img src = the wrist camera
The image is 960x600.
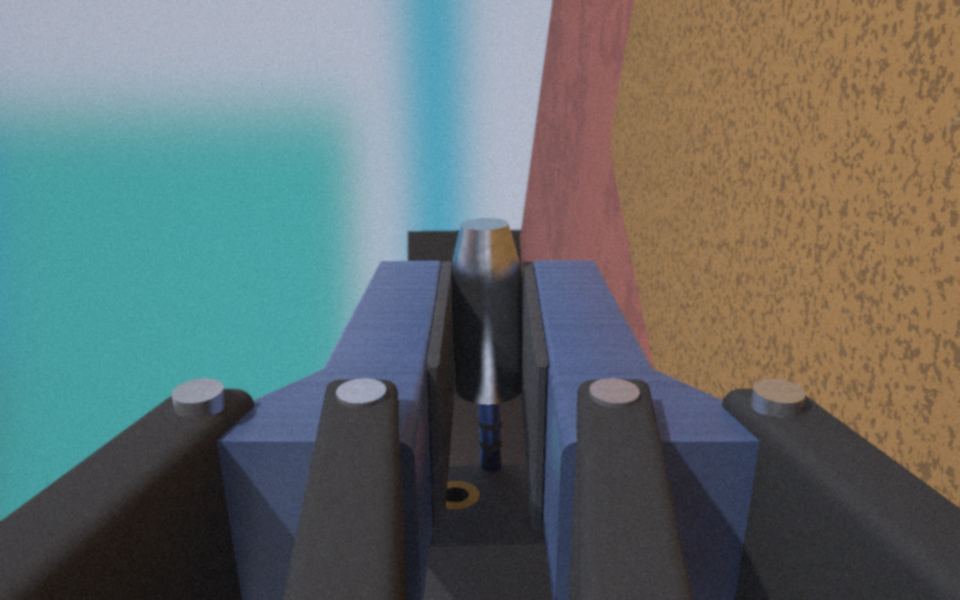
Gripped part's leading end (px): (491, 468)
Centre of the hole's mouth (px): (455, 494)
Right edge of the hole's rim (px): (468, 494)
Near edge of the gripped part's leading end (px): (491, 472)
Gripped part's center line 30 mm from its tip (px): (486, 288)
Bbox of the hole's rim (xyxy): [442, 487, 468, 502]
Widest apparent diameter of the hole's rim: 27 px
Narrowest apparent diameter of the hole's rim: 16 px
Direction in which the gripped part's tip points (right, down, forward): [0.03, 0.94, 0.34]
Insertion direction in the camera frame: [0.00, 0.94, 0.35]
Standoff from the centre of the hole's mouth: 0.2 mm
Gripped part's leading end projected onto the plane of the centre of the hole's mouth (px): (491, 469)
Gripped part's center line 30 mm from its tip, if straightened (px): (491, 289)

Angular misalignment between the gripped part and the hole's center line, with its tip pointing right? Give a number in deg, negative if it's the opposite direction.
1

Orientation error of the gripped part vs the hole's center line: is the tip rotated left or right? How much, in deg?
Right, 1°

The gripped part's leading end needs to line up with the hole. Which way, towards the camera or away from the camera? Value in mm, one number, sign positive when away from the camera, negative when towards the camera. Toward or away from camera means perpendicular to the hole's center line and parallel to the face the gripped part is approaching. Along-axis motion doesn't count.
-6.7

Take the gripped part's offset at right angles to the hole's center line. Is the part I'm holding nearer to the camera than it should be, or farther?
It's farther than it should be.

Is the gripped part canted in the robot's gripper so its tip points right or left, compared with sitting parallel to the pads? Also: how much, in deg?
Right, 1°

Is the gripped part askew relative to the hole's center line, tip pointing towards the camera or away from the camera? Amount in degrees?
Towards, 1°
